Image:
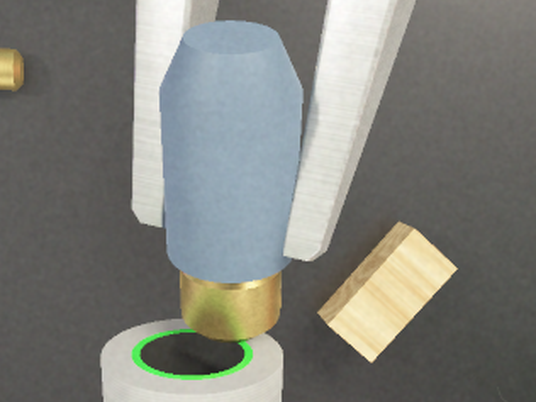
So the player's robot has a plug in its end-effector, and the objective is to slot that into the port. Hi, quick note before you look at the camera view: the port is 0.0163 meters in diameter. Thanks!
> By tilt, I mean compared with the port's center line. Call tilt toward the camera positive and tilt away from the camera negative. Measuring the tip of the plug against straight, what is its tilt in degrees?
-13°
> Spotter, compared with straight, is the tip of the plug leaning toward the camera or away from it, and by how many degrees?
Away from the camera, 13°
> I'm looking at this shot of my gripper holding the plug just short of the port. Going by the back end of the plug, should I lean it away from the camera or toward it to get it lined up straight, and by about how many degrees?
Away from the camera, 13°
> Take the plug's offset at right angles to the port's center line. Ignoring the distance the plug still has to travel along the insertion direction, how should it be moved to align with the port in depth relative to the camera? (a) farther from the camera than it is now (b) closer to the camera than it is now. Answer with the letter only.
b
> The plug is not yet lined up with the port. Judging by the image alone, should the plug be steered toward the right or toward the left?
Toward the left
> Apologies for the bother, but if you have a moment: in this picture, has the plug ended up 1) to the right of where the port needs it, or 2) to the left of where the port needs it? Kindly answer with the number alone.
1
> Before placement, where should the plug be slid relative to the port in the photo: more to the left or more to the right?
It should be slid more to the left.
